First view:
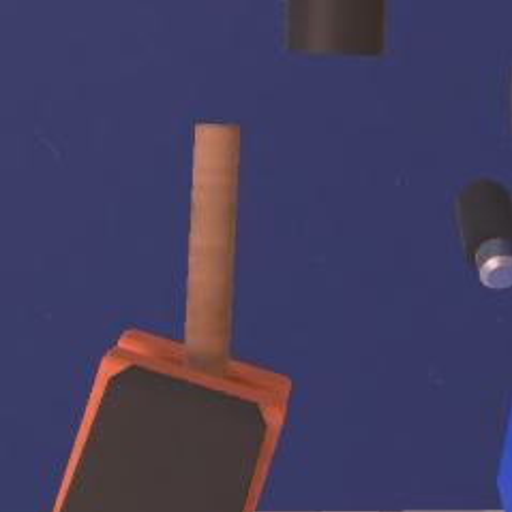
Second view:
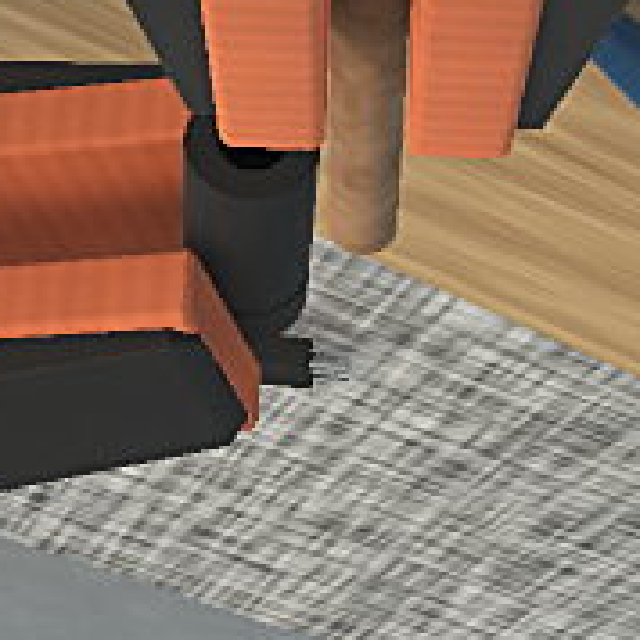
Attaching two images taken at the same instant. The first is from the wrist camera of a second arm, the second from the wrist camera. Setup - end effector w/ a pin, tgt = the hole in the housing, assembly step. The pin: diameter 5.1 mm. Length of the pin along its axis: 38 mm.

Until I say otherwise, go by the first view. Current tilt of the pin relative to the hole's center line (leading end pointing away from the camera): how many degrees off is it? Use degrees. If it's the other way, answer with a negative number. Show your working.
Leading end at [217, 124]
20 mm back along its center line: [209, 300]
If it were straight, that would be at [210, 299]
The difference has a component of 1.6 px towards the camera
At about 1.79 px/mm, that's 1.6 / 1.79 = 0.9 mm
Its tail end leans asin(0.9 / 20) = 3° that way, so its leading end points away from the camera
So: +3

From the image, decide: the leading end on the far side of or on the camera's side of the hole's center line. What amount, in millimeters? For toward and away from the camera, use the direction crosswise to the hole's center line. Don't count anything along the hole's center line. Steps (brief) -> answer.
The first view: leading end at [217, 124], hole at [334, 52]
The second view: leading end at [362, 227], hole at [252, 141]
Let g be the gap along the axis, d the offset away from the first view's camera, and s the offset to the right in the first view
s ≈ -12.4 mm
In the first view it looks 8.8 mm out along the axis: 1.0 g - 0.03 d = 8.8
In the second view it looks 8.3 mm across the axis (right is positive): 1.0 d + 0.06 s = 8.3
Solving: g = 9.1 mm, d = 9.0 mm
So: Far side, 9.0 mm
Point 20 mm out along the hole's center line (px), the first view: [325, 236]
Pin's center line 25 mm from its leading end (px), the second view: [370, 20]
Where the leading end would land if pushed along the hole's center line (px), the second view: [354, 290]
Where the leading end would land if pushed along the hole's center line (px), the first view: [221, 45]
